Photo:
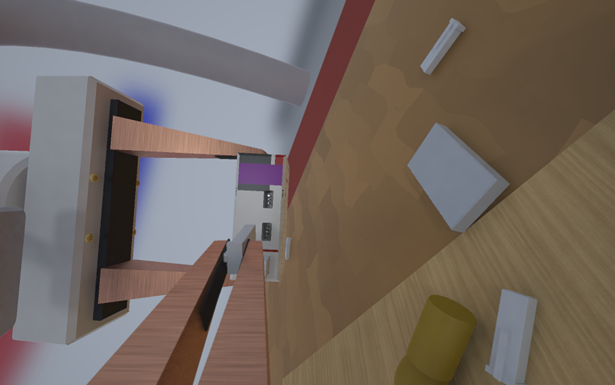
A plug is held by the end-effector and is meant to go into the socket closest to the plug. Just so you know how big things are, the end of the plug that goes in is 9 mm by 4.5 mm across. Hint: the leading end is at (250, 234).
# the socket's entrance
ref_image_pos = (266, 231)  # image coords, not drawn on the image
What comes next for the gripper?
Swing the plug's tail end 10.0° up in the image, pivoting on its leading end. Roll it 2.6° clockwise, as seen from its tail end. Shift the plug 0.0036 m right and 0.0014 m down in the image. Then guide it straight in.

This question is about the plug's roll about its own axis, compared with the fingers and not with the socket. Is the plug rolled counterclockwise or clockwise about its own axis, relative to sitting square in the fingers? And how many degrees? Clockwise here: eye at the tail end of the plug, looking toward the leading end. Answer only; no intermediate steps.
clockwise, 0.2°

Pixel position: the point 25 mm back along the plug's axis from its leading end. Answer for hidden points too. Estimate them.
(237, 255)

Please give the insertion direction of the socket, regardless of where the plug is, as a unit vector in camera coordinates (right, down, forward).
[-0.03, 0.04, 1.00]

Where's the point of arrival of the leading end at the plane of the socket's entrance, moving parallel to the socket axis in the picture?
(259, 229)

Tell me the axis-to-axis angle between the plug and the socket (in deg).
10.1°
